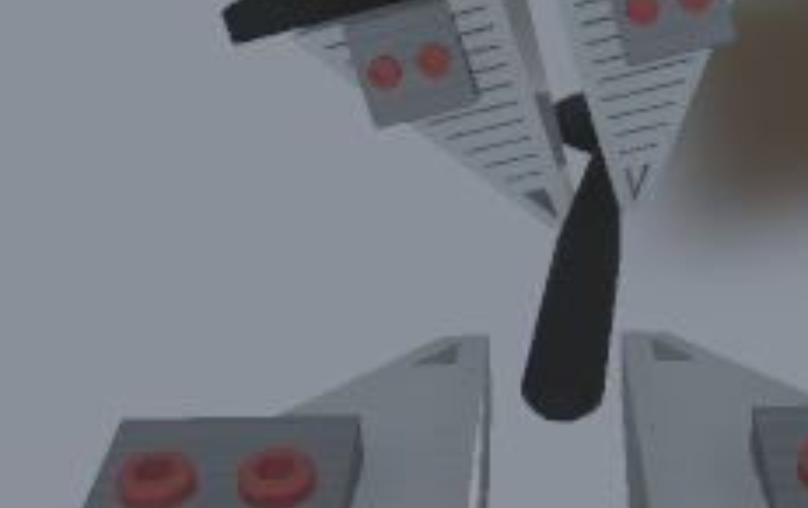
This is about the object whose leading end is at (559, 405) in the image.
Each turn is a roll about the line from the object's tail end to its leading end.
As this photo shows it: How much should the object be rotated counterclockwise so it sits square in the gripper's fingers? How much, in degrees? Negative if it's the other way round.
17.5
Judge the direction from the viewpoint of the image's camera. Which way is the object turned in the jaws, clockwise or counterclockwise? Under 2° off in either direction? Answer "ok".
Clockwise
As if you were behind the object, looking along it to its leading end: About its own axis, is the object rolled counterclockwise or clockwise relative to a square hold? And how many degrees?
Counterclockwise, 17.5°
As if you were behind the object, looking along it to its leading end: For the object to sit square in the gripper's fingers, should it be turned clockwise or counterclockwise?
Clockwise
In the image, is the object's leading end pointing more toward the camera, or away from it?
Toward
